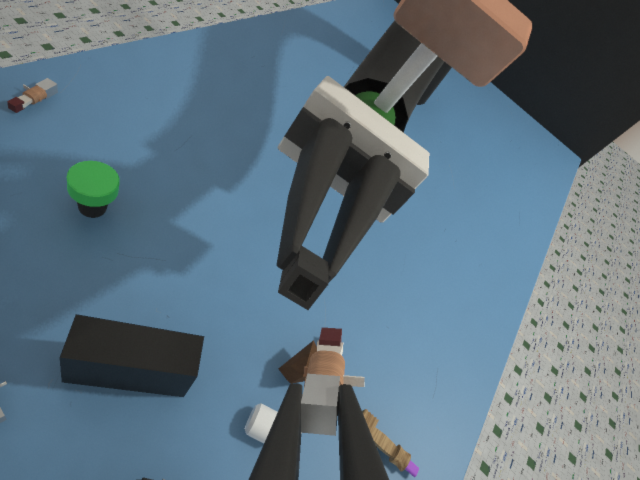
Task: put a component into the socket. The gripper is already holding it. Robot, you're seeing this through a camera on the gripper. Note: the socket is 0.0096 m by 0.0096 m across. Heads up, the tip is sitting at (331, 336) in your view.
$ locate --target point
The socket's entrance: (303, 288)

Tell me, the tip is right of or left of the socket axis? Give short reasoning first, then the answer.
Tip at (331, 336), socket at (303, 288)
Gap along the axis ≈ 11.1 mm
Pushed straight in, it lands at (331, 322)
Its miss has a component of 29.1 px right
Scale that way ≈ 2.3 px/mm
Offset = 29.1 / 2.3 = 12.7 mm
Answer: Right
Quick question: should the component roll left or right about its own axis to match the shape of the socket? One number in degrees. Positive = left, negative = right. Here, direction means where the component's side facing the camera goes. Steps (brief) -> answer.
Across its tip, its midline runs from (322, 335) to (341, 337)
Matched to the socket, that would run from (323, 331) to (339, 341)
So it's rolled about 34° left
Answer: -34
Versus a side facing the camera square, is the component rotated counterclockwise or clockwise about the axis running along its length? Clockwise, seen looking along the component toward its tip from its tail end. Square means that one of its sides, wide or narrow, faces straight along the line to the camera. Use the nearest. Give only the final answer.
Counterclockwise
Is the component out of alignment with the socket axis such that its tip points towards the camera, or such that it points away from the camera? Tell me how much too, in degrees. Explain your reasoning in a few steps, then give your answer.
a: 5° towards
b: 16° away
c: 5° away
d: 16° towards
If it were straight, the component would be seen about 35° from end-on
It's seen about 30° from end-on
Its tail end leans 35 - 30 = 5° towards the camera, so its tip points away from the camera
Answer: c
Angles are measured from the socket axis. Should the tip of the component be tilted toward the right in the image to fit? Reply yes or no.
no
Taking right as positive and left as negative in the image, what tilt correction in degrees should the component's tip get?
-6°
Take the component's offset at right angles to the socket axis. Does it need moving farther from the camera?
No.
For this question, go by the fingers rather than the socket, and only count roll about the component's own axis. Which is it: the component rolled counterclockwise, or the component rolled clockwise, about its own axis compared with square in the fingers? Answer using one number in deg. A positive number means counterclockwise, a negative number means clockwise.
0
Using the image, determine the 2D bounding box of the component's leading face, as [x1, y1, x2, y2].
[322, 327, 341, 345]
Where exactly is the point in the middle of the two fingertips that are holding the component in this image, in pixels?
(320, 399)
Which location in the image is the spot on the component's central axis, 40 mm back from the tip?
(321, 398)
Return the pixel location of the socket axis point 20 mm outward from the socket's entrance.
(300, 313)
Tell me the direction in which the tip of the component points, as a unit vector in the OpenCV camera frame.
[0.11, -0.30, 0.95]
